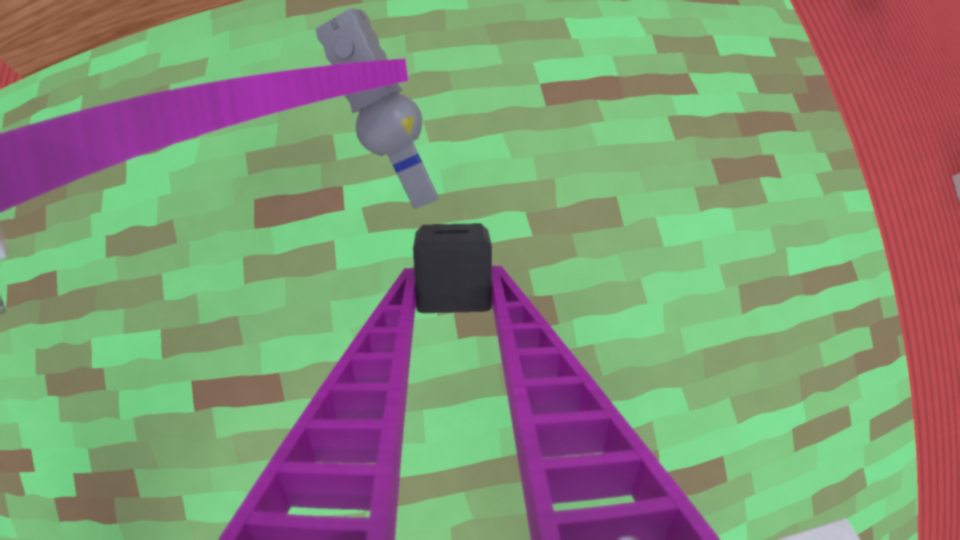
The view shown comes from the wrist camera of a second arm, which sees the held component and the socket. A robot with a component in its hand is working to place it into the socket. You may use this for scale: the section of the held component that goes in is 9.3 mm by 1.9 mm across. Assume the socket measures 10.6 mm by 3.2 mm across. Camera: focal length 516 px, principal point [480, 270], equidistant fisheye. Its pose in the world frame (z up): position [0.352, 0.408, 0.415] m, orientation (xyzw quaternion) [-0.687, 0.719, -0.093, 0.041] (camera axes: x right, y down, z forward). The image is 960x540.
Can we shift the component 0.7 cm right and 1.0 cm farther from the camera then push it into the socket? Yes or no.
No. That move goes the wrong way. Tilt the component's tail end 23 degrees right and 5 degrees closer to the camera, pivoting on its leading end. Roll it 13 degrees counterclockwise, as seen from its tail end. Shift the component 0.7 cm right and 1.0 cm closer to the camera. Then push it straight in.
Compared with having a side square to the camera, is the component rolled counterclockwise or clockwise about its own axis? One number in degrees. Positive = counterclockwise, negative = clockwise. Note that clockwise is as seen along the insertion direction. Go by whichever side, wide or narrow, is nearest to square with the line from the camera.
-21
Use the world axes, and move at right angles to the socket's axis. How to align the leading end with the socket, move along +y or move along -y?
-y
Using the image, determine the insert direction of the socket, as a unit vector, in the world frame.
[-0.83, 0.00, -0.55]
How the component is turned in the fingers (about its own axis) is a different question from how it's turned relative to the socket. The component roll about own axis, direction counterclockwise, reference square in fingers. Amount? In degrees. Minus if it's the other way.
27
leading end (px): [426, 204]
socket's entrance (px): [451, 231]
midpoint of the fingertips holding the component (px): [377, 74]
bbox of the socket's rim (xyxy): [433, 229, 468, 233]
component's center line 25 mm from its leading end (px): [392, 132]
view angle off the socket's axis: 71 degrees
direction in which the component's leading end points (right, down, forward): [0.40, 0.86, 0.31]
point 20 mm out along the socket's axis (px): [449, 166]
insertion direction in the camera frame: [0.00, 0.92, 0.39]
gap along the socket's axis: 0.6 cm
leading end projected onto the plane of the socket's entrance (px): [427, 222]
